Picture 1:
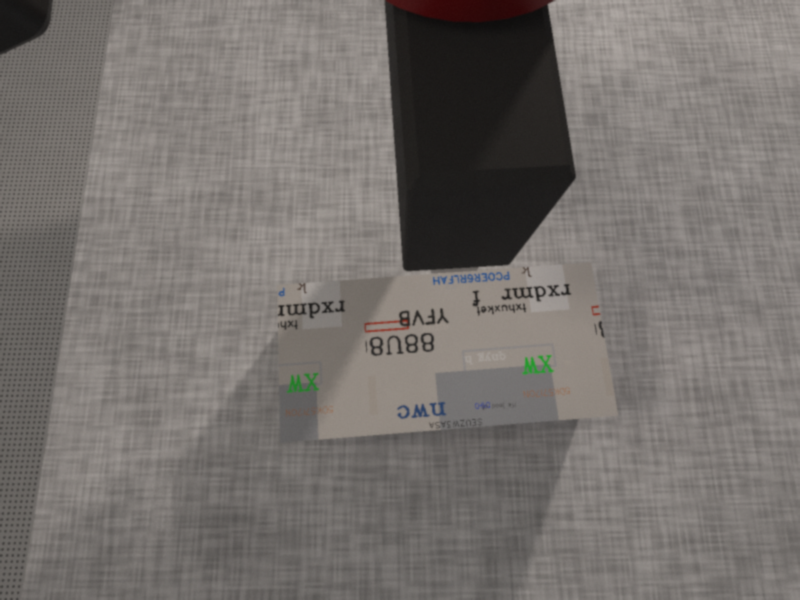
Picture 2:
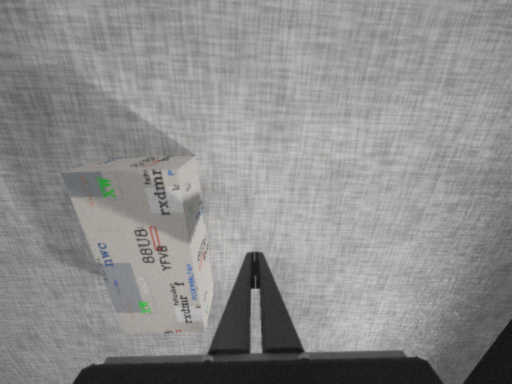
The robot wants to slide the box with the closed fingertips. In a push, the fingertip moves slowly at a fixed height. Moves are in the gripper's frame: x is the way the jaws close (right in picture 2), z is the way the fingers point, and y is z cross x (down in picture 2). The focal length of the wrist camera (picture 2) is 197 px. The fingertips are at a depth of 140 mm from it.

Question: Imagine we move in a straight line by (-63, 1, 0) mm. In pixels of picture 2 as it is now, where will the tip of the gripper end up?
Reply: (166, 258)

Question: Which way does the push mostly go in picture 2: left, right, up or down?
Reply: left

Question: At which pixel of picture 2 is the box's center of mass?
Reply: (159, 248)

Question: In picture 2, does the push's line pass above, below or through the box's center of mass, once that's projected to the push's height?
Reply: Through it

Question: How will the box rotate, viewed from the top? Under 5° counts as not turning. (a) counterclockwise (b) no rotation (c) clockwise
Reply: b

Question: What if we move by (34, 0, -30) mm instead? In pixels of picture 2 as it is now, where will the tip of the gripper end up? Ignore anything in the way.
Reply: (314, 289)

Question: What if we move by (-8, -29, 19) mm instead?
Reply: (244, 206)
